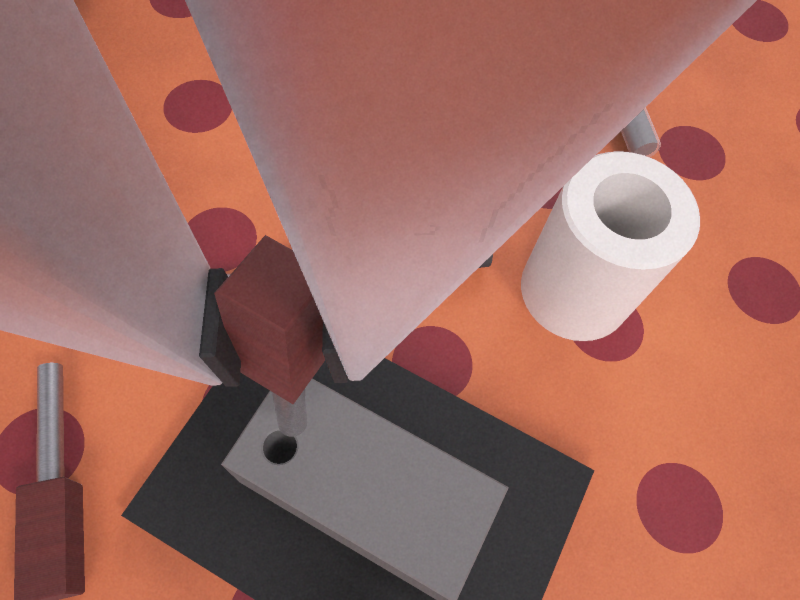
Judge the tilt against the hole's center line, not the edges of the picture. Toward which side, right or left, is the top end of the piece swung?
right
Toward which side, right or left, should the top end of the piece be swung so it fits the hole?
left
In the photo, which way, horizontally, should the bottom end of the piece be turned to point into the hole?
Right
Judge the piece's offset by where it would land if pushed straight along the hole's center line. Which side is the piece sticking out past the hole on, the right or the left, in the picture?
right
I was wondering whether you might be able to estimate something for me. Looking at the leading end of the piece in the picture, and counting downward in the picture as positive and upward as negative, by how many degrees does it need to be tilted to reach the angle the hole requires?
-4°
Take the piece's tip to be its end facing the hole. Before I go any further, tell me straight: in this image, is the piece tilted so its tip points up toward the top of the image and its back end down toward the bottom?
No
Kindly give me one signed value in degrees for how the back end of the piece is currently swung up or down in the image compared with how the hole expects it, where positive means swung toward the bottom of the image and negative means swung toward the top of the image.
-4°
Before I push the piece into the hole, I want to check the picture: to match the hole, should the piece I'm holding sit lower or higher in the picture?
lower
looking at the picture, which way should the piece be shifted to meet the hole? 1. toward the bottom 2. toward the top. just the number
1
